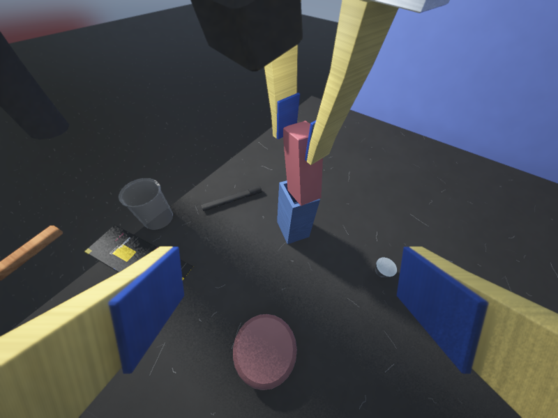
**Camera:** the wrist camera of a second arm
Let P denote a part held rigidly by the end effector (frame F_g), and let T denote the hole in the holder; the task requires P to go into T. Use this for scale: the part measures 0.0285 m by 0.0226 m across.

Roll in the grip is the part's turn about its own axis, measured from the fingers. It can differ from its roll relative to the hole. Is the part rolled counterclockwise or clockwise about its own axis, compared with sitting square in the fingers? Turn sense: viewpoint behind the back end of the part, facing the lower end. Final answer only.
clockwise
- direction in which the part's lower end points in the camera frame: [0.10, 0.73, 0.68]

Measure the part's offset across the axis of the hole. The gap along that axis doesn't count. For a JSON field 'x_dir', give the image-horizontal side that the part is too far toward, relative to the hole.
right

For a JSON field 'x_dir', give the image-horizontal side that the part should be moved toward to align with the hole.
left
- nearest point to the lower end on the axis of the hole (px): (299, 187)
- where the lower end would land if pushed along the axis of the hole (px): (303, 198)
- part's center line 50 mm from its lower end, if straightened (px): (311, 155)

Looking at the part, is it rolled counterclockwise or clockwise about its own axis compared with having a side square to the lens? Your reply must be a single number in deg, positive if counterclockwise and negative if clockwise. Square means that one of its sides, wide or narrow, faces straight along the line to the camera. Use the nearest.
+28
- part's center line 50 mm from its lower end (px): (302, 149)

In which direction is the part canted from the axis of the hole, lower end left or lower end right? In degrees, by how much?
right, 10°

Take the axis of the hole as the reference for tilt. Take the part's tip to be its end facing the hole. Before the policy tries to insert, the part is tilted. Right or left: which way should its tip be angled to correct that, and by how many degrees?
Left, 10 degrees
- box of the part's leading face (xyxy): [288, 184, 320, 205]
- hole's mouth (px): (299, 190)
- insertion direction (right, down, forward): [-0.04, 0.60, 0.80]
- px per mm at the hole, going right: 0.9

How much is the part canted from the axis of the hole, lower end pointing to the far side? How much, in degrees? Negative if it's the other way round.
-8

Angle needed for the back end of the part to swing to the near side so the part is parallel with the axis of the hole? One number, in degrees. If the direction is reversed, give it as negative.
+8
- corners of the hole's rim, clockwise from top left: (283, 183), (303, 178), (315, 198), (294, 204)

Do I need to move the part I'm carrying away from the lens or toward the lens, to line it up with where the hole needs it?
I need to move it away from the lens.
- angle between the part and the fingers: 13°
